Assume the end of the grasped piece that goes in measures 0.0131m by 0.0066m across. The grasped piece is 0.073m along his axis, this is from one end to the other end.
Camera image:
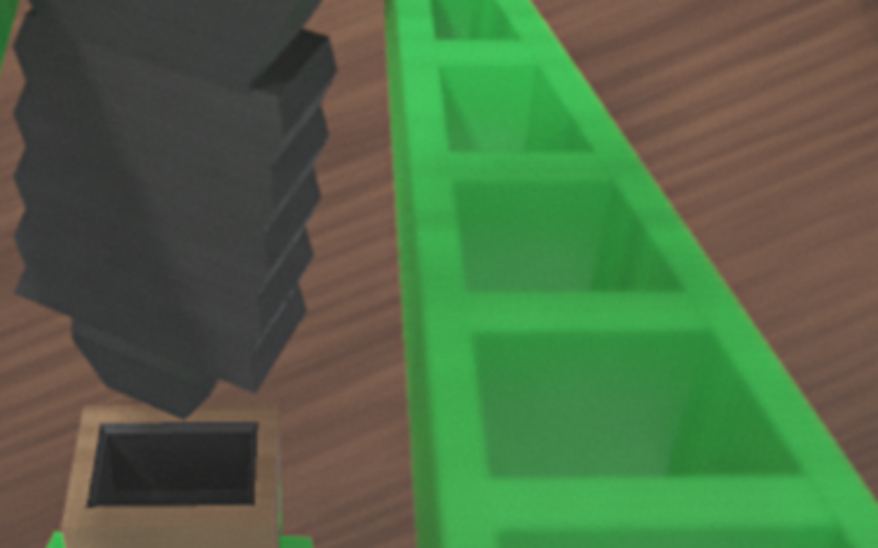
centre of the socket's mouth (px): [175, 462]
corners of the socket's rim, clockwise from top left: [106, 428], [251, 427], [247, 498], [94, 500]
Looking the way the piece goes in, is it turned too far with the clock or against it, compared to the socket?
With it
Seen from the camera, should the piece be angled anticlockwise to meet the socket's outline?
Yes
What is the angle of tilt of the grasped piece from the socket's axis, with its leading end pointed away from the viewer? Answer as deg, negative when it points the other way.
-5
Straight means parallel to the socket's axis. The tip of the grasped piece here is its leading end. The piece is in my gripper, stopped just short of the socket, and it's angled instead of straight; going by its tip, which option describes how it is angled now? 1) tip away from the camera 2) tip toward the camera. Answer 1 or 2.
2
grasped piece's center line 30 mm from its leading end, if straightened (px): [128, 125]
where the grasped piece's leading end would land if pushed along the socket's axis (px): [164, 468]
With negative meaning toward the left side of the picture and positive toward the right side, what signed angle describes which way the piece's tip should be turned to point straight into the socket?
+7°
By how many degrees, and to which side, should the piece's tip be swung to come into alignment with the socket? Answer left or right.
7 degrees, right
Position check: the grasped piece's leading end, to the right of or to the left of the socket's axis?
left
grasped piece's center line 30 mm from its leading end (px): [174, 99]
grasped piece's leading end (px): [156, 387]
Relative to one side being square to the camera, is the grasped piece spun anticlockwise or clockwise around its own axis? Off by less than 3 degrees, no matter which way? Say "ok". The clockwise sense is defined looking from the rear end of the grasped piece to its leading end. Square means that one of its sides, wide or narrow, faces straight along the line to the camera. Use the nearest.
clockwise
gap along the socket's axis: 11.4 mm
